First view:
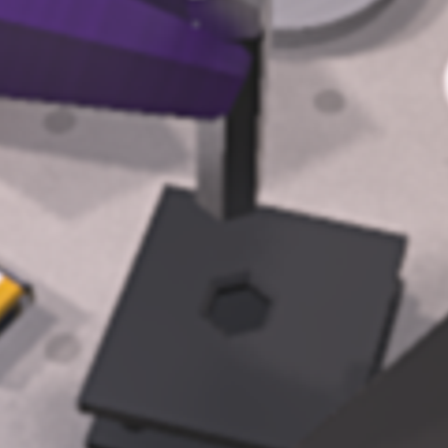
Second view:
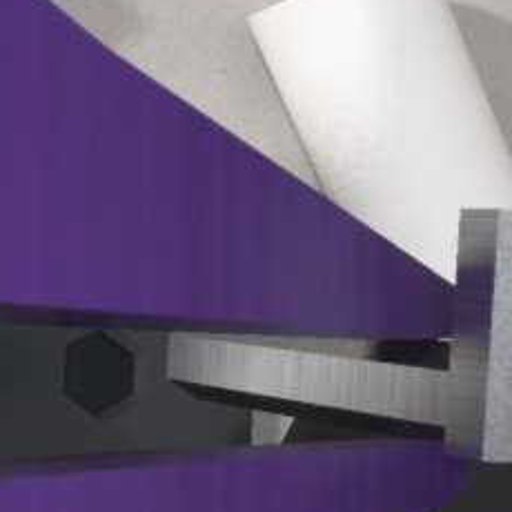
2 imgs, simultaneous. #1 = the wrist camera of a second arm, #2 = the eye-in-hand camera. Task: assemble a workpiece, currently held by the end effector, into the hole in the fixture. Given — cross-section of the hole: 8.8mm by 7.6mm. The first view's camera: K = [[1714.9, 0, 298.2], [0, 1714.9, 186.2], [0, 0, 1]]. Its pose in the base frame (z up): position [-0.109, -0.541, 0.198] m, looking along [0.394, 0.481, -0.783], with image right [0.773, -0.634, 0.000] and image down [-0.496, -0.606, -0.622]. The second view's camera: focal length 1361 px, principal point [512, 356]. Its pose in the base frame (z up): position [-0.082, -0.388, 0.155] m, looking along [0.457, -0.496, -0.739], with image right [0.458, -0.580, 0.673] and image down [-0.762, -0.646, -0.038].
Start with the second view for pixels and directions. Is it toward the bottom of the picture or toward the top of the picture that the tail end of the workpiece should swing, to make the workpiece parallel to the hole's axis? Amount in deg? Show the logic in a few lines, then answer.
Tip at [197, 356]
30 mm back along its center line: [399, 386]
If it were straight, that would be at [380, 342]
The difference has a component of 45.4 px toward the bottom of the picture
At about 12.06 px/mm, that's 45.4 / 12.06 = 3.8 mm
Its tail end leans asin(3.8 / 30) = 7° that way, so its tip points toward the top of the picture
=> 7° up

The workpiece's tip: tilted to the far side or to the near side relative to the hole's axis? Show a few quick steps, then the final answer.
Tip at [197, 356]
30 mm back along its center line: [399, 386]
If it were straight, that would be at [380, 342]
The difference has a component of 18.0 px to the far side
At about 9.64 px/mm, that's 18.0 / 9.64 = 1.9 mm
Its tail end leans asin(1.9 / 30) = 4° that way, so its tip points to the near side
=> near side

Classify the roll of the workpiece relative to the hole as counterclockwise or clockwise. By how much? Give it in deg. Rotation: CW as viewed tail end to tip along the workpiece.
4° counterclockwise

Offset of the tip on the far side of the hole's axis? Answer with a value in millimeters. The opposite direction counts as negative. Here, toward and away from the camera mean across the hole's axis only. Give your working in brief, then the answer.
The second view: tip at [197, 356], hole at [106, 372]
The first view: tip at [229, 194], hole at [239, 303]
Let g be the gap along the axis, d the offset away from the second view's camera, and s the offset downward in the second view
s ≈ -1.0 mm
In the second view it looks 8.7 mm out along the axis: 0.44 g + 0.9 d + 0.01 s = 8.7
In the first view it looks 13.2 mm out along the axis: 0.57 g - 0.15 d - 0.81 s = 13.2
Solving: g = 21.5 mm, d = -0.8 mm
=> -0.8

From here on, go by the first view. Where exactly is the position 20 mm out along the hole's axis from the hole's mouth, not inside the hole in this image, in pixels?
[234, 209]

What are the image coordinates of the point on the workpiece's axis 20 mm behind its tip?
[231, 103]

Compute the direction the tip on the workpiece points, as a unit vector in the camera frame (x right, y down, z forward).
[-0.05, 0.51, 0.86]

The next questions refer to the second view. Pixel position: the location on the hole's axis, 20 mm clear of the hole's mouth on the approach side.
[197, 366]

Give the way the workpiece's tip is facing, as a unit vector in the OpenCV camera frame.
[-0.72, -0.08, 0.69]

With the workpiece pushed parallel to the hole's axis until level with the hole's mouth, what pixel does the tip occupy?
[99, 363]

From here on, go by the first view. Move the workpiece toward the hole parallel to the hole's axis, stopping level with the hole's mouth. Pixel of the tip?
[234, 296]
